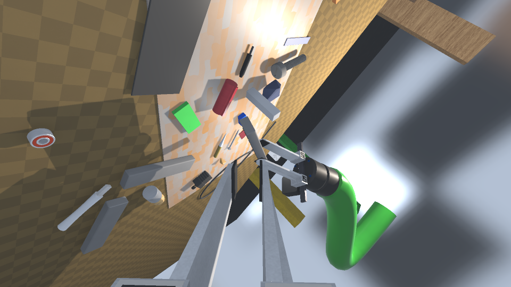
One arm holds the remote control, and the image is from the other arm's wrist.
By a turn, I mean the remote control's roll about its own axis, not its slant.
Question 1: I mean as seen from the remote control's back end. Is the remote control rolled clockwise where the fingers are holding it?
Yes
